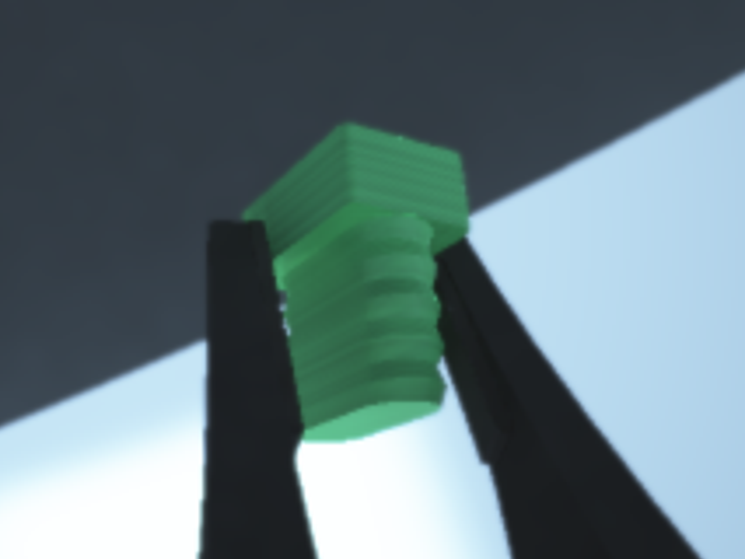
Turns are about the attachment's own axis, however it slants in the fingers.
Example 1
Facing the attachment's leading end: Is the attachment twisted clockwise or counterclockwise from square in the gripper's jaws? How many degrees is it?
counterclockwise, 19.2 degrees
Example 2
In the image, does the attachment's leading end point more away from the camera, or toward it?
away
